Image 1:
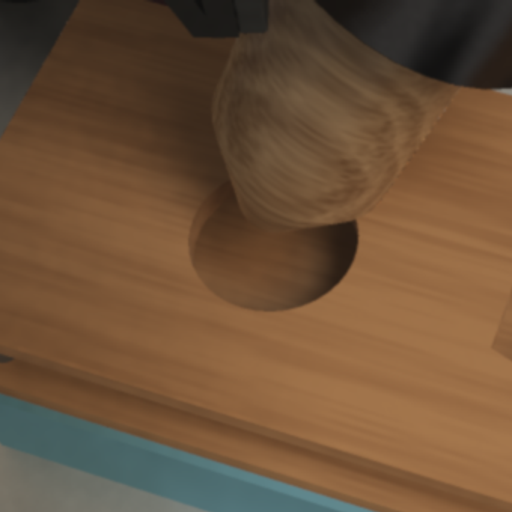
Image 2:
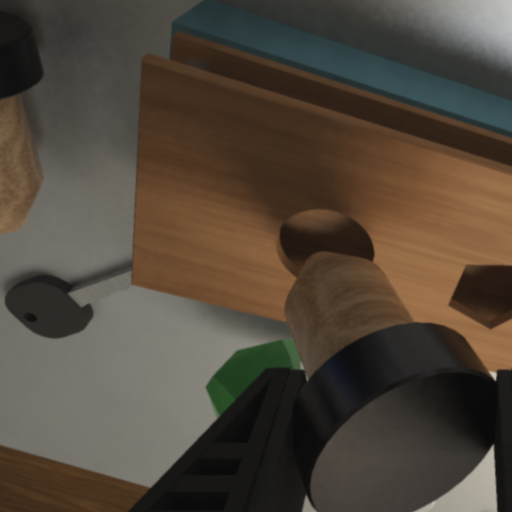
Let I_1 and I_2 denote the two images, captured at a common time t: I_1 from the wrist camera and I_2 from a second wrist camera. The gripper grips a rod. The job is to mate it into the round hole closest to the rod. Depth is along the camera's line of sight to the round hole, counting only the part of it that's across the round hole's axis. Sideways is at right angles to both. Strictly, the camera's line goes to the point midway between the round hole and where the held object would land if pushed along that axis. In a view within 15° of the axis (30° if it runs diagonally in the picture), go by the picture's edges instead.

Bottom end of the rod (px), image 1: (267, 207)
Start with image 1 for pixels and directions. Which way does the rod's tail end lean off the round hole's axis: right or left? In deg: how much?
26 degrees right
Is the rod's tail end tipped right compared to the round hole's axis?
Yes
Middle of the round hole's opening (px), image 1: (273, 237)
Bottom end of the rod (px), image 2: (320, 265)
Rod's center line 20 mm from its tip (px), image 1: (332, 88)
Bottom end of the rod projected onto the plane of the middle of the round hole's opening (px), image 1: (273, 236)
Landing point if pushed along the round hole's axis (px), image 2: (325, 249)
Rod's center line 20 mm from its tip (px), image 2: (350, 325)
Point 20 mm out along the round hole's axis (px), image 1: (248, 115)
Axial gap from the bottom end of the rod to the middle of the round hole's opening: 0.006 m
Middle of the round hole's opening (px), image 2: (325, 250)
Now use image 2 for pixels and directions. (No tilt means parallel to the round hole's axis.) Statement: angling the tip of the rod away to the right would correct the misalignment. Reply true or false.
true
